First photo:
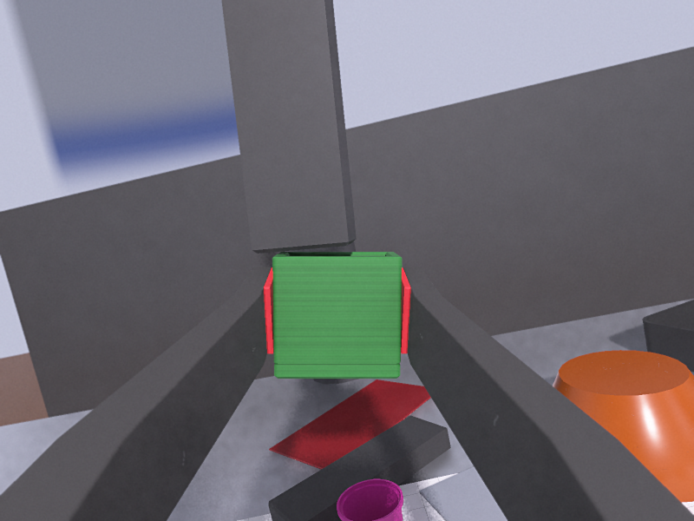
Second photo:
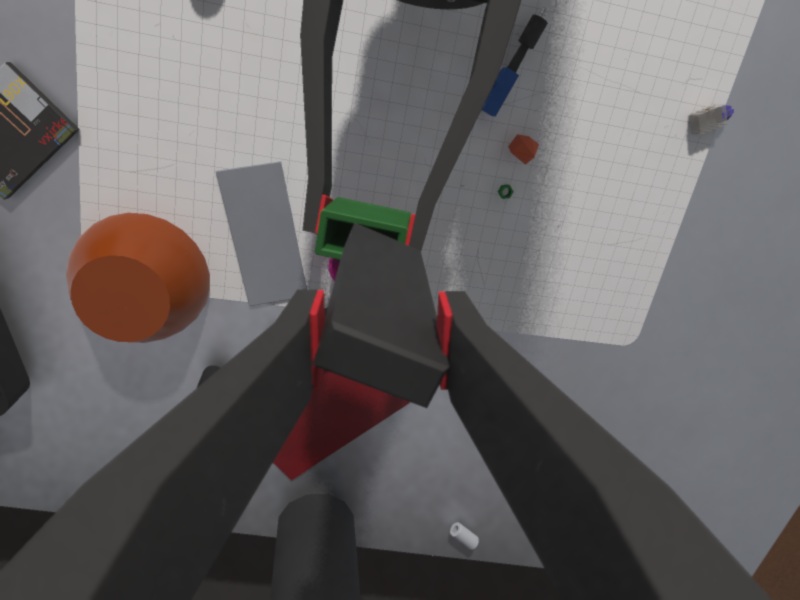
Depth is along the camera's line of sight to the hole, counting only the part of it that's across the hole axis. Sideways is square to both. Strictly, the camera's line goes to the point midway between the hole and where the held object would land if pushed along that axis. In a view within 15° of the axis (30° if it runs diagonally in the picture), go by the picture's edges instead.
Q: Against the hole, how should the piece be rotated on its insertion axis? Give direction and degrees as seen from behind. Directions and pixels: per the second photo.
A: Anticlockwise 13°

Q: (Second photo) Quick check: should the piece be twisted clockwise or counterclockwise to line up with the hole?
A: counterclockwise

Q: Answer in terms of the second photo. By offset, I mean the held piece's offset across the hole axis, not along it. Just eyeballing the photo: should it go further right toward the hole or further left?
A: It should go further left.

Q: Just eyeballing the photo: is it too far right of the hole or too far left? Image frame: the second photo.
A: It's too far right.

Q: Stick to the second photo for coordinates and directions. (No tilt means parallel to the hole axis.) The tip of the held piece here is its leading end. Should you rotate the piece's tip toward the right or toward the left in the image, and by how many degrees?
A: Toward the right, 6°

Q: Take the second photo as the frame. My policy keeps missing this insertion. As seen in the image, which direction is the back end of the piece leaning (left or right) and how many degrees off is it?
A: Right, 6 degrees

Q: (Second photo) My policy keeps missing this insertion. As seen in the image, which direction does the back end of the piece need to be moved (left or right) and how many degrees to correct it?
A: Left, 6 degrees

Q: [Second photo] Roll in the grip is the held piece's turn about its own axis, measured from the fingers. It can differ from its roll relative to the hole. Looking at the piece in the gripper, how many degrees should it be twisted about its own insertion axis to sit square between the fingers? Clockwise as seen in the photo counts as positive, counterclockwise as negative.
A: -23°
